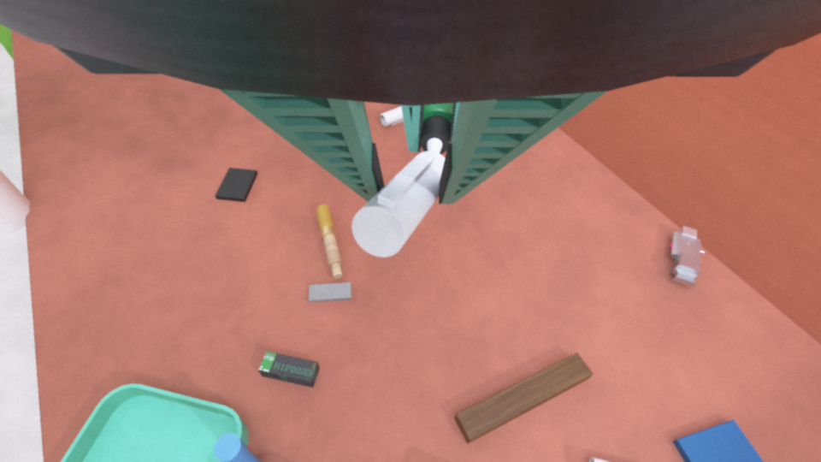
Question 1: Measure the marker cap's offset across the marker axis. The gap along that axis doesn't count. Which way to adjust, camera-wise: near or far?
Far.
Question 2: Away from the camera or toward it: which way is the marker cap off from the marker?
toward
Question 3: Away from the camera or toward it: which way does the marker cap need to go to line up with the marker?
away
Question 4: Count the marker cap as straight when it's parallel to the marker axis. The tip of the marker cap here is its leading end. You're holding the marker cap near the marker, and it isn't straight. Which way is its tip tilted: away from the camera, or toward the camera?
away
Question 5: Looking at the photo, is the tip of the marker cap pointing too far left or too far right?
It's pointing too far right.
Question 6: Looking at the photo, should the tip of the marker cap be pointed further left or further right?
It should be pointed further left.
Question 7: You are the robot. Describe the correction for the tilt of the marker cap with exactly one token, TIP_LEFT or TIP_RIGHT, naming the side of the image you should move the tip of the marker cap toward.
TIP_LEFT
